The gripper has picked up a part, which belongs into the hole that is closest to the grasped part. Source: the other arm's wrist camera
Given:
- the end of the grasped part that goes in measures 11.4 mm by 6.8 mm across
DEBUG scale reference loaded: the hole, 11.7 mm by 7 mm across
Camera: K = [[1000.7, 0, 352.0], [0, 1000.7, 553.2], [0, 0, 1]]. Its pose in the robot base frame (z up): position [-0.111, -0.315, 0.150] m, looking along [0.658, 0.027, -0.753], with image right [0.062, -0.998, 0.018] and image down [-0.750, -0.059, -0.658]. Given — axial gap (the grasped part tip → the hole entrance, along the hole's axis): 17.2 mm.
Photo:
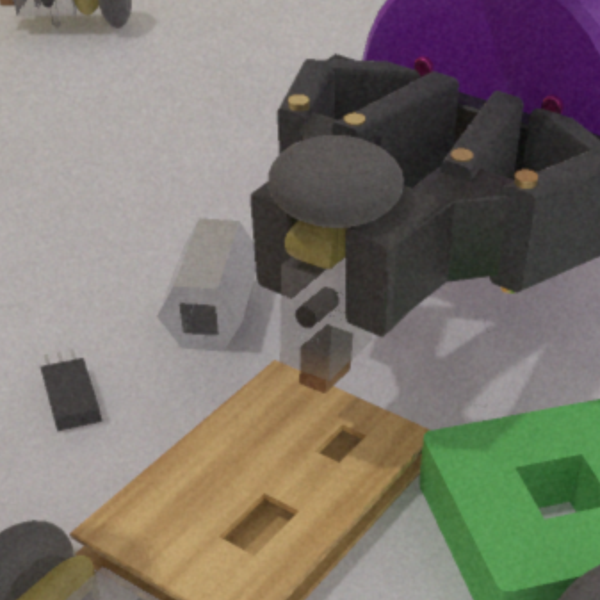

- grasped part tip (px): (325, 377)
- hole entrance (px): (341, 443)
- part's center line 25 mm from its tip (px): (330, 278)
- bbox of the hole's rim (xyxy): [314, 424, 366, 462]
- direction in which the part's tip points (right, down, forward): [-0.06, 0.72, 0.70]
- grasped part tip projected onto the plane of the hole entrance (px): (325, 434)
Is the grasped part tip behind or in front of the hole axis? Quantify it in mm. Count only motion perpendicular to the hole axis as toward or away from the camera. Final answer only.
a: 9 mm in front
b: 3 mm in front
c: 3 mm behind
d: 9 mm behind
c
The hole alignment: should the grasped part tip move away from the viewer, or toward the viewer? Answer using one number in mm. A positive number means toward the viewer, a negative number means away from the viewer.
3
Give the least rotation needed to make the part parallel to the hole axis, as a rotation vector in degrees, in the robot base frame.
[-2, -5, 0]
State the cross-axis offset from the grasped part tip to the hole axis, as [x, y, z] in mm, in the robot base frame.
[-2.8, -4.0, 0.0]
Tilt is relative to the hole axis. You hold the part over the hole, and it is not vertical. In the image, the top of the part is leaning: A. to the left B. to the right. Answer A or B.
B
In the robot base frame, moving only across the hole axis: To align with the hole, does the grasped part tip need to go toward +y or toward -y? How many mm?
4 mm -y
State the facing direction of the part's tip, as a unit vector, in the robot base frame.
[-0.08, 0.04, -1.00]
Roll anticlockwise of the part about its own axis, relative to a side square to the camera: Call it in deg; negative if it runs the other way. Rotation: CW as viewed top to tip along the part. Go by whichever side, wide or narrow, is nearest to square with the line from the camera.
-29
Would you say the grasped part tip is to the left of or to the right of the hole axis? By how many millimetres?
4 mm left
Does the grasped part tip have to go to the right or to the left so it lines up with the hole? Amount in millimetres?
4 mm right
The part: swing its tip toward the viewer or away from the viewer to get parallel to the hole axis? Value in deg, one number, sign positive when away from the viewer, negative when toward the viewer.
5
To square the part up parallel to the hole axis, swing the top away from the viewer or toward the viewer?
toward
